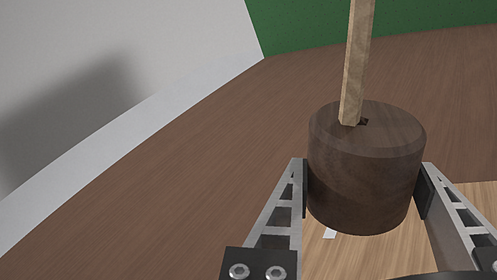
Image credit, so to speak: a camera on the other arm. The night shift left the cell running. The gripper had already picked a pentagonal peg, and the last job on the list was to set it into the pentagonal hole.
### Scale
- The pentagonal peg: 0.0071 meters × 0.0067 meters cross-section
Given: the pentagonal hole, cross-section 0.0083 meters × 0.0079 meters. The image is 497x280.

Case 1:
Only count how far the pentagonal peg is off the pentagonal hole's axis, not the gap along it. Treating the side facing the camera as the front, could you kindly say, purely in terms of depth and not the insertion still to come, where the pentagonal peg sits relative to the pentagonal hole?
In front of it
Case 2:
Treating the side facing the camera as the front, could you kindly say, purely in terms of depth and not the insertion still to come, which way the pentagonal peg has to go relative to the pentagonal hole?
Toward the back
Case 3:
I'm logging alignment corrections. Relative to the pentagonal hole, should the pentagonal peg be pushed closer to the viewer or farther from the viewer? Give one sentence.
It should be pushed farther from the viewer.
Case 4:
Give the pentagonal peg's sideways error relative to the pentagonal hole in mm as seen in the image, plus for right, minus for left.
-2.8 mm
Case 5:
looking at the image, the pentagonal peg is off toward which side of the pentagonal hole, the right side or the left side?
the left side
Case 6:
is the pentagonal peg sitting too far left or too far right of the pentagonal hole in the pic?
too far left
